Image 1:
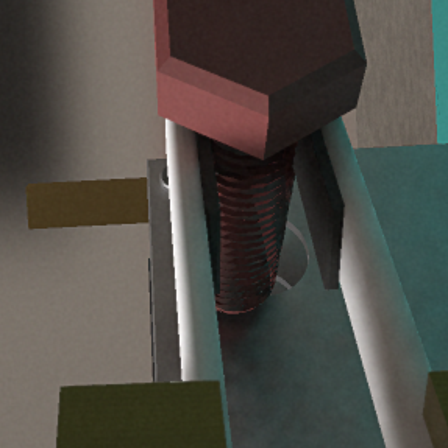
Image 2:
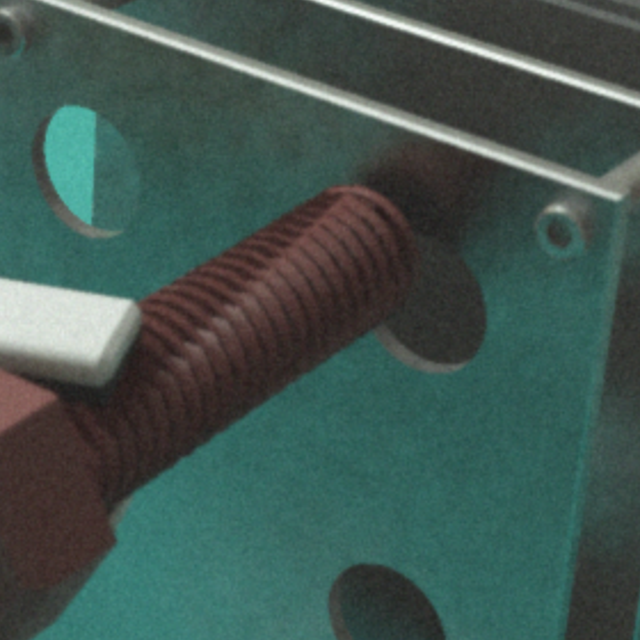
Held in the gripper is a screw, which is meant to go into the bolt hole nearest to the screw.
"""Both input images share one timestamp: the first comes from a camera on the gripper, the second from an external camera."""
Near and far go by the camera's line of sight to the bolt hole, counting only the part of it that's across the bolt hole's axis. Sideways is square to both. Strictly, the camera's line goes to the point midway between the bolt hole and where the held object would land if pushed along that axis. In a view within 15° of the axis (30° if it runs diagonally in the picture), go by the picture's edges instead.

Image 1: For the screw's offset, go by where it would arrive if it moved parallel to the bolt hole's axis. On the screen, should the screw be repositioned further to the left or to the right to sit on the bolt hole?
It should be repositioned further to the right.

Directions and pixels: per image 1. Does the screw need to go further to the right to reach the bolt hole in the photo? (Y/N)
Y

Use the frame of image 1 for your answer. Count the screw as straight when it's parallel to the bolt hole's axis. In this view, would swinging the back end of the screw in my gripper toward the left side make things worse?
No

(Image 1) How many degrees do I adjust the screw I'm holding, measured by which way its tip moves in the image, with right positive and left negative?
2°

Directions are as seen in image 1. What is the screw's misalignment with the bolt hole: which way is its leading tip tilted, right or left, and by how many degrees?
Left, 2 degrees

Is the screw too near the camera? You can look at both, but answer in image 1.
Yes
